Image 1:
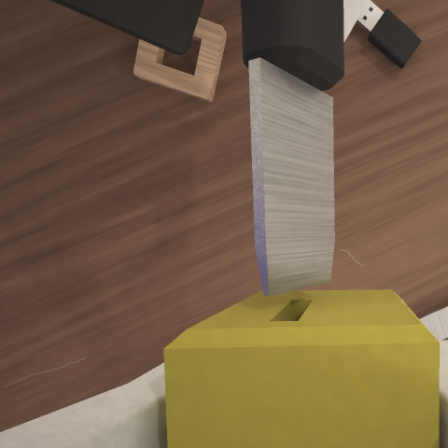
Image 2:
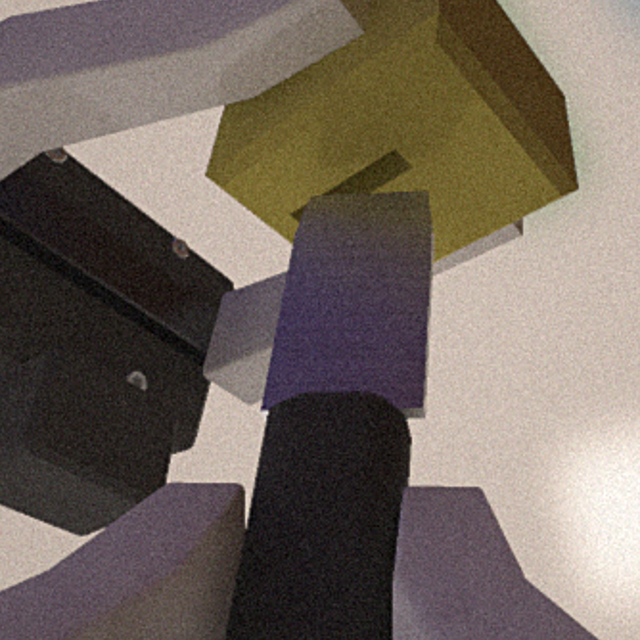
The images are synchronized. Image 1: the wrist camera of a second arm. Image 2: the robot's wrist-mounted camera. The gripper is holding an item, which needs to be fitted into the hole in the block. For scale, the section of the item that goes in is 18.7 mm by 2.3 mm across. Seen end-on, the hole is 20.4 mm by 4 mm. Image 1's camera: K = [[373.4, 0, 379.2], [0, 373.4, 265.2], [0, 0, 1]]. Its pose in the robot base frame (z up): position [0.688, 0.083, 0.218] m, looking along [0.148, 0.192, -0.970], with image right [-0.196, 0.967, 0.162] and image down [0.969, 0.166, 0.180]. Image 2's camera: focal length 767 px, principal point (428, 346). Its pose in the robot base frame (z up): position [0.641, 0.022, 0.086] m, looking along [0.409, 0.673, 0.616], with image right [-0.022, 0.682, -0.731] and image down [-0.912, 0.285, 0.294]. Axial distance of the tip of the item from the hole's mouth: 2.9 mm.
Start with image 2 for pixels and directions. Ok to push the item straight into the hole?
No. Twist the item 31° counterclockwise, as seen from its tail end. Move the item 0.0030 m left and 0.0023 m away from the camera. Then guide it straight in.
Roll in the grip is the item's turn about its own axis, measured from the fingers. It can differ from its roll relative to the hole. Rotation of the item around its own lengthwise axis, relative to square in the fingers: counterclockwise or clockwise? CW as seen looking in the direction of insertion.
counterclockwise
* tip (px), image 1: (300, 288)
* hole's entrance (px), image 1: (294, 308)
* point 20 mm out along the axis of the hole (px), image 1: (292, 188)
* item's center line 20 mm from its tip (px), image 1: (298, 174)
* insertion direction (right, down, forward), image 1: [0.00, 1.00, 0.06]
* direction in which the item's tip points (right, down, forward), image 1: [0.00, 1.00, 0.09]
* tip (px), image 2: (369, 196)
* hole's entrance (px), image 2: (349, 191)
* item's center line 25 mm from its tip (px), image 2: (351, 340)
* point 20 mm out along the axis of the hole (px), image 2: (337, 297)
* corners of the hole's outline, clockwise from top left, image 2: (289, 214), (394, 149), (413, 167), (308, 230)
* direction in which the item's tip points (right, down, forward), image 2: [0.04, -0.81, 0.58]
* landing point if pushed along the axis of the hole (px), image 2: (370, 182)
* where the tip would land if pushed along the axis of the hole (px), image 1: (300, 304)
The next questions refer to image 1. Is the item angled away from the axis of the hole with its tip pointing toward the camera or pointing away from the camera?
away
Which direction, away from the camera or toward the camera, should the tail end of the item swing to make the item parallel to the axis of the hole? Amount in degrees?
away, 2°
